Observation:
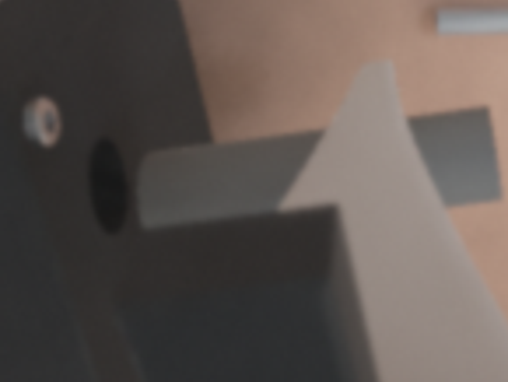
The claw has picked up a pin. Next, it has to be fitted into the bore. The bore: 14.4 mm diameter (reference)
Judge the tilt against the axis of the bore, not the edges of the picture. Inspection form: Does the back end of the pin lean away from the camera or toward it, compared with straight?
The back end leans 2° toward the camera.
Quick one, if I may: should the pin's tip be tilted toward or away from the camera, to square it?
Toward
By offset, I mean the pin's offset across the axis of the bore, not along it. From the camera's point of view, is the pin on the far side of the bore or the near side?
The far side
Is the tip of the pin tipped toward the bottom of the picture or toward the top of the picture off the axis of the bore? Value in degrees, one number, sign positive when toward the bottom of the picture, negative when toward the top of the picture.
-1
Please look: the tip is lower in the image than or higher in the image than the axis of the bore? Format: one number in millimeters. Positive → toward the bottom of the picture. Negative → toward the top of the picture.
+3.0
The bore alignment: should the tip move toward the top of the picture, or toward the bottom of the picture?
Up
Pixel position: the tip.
[156, 198]
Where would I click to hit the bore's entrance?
[109, 185]
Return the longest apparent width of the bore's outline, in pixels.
99 px
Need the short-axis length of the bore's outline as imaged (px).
38 px
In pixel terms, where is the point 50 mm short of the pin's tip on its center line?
[489, 153]
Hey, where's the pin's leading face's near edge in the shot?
[137, 202]
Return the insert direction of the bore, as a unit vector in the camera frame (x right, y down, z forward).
[-0.99, 0.15, 0.03]
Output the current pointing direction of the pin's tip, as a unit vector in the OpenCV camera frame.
[-0.99, 0.14, 0.07]
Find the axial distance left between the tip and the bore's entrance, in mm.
5.5 mm
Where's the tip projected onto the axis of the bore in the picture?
[145, 179]
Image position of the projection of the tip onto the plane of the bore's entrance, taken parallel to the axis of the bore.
[120, 204]
